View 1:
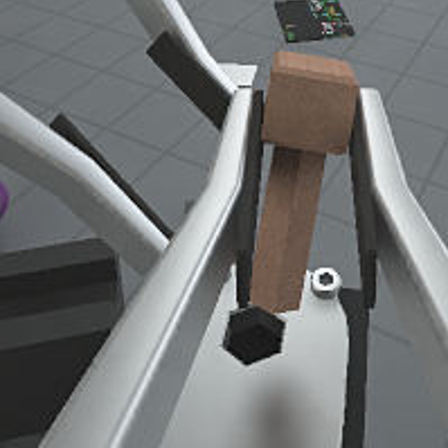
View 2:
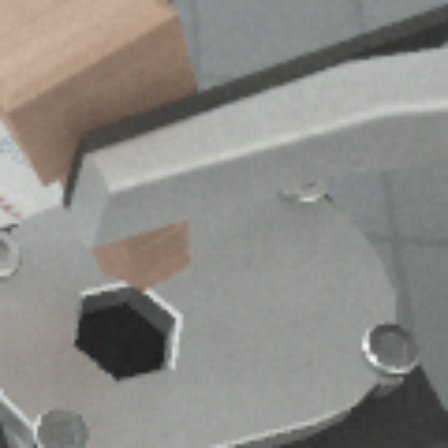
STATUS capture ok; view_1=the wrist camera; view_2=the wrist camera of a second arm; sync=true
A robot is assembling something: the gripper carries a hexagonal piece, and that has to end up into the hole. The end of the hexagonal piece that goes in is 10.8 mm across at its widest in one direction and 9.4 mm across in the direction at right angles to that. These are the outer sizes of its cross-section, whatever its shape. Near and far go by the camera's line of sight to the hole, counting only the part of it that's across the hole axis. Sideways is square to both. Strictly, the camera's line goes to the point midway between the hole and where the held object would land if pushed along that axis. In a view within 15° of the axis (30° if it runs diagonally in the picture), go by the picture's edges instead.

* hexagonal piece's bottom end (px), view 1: (273, 296)
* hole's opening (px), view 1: (253, 331)
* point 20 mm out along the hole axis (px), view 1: (250, 249)
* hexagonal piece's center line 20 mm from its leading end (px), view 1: (292, 187)
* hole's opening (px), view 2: (126, 329)
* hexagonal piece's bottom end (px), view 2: (145, 247)
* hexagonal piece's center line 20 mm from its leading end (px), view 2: (106, 148)
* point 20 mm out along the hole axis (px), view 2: (164, 246)
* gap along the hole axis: 11 mm
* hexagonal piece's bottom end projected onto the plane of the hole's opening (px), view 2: (125, 293)
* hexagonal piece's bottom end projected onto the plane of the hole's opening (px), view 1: (274, 342)
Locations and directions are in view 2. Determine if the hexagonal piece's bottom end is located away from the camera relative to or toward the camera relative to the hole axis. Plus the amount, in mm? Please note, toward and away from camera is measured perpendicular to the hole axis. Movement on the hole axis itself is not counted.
4 mm away
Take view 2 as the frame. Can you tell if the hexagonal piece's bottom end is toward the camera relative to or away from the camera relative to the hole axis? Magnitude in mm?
4 mm away
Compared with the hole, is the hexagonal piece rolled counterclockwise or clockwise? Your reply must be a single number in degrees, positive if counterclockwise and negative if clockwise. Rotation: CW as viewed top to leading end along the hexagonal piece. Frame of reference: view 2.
7
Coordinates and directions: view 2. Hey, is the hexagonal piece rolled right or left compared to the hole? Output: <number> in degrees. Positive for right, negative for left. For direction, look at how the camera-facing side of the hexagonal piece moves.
7
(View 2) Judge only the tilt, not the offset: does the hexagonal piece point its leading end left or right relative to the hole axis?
right
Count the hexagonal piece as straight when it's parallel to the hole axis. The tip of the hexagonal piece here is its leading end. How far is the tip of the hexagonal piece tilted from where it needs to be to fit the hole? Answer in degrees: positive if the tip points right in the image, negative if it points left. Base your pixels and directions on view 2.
+20°
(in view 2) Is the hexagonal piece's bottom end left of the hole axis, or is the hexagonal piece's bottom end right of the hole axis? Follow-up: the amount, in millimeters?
2 mm left
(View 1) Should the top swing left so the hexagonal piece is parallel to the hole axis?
yes
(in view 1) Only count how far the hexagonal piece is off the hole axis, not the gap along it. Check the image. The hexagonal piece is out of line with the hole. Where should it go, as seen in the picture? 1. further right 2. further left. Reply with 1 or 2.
2
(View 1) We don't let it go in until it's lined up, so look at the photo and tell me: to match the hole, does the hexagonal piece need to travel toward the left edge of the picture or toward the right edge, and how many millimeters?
Toward the left edge, 4 mm
